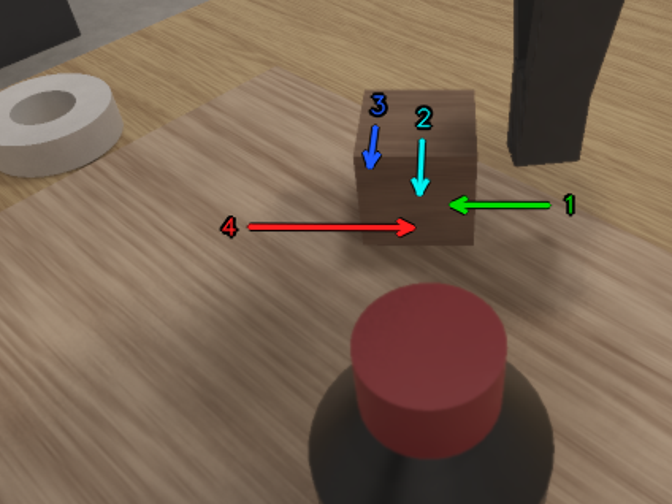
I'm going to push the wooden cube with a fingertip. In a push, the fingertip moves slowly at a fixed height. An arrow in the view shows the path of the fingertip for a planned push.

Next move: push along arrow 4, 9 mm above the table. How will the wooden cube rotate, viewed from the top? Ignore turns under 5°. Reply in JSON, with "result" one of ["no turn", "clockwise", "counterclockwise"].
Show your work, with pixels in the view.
The push goes from (250, 226) to (411, 227).
In the view, it goes mostly right.
The center of mass is at (418, 167). Projected to the push's height, it's at (419, 194).
The push's line passes below the center of mass.
Pushing right, below the center of mass, turns it counterclockwise.
Answer: {"result": "counterclockwise"}
